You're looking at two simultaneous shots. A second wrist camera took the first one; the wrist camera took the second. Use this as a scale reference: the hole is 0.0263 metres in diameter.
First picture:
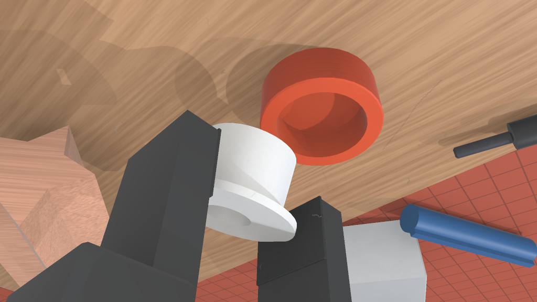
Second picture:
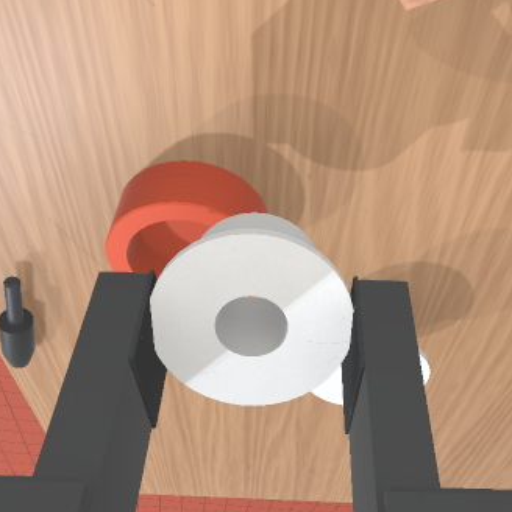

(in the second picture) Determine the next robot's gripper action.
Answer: Swing the held part's tail end 20° away from the camera, pivoting on its leading end. Move the held part 14.3 mm left and 14.0 mm away from the camera. Then push it straight in.
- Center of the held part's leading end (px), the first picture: [250, 150]
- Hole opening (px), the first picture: [321, 127]
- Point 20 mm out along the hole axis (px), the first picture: [326, 182]
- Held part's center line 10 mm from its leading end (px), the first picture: [238, 184]
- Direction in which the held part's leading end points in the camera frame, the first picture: [0.28, -0.85, 0.45]
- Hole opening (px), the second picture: [186, 262]
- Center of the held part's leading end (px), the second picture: [256, 272]
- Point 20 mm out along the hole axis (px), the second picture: [172, 337]
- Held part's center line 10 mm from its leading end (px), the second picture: [253, 299]
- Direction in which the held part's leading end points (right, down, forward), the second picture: [-0.01, -0.47, 0.88]
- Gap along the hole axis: 12.3 mm
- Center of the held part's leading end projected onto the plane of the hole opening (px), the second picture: [259, 227]
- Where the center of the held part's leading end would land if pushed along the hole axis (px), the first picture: [252, 118]
